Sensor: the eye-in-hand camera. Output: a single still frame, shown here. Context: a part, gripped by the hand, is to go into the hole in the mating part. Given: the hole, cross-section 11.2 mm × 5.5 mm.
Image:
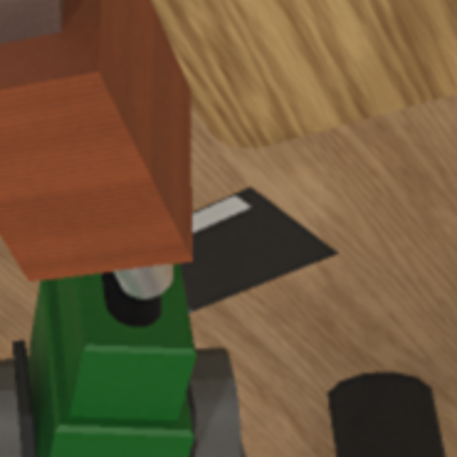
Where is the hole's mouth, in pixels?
(129, 279)

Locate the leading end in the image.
(148, 251)

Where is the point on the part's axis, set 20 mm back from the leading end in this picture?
(75, 113)

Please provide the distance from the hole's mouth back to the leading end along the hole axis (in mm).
9.3

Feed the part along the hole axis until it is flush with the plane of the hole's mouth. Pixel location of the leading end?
(134, 312)

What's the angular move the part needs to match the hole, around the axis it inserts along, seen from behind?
8 degrees counterclockwise

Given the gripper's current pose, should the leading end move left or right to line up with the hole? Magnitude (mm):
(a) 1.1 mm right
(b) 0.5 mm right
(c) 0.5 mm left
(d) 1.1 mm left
d

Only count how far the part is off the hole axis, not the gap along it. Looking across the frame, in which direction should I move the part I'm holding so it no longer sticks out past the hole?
To the left.

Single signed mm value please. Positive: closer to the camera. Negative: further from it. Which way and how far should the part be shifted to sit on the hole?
-3.8

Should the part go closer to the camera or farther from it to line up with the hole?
Farther

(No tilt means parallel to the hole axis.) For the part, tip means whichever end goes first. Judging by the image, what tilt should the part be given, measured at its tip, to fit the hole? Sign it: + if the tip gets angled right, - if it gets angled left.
-25°

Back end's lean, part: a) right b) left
b
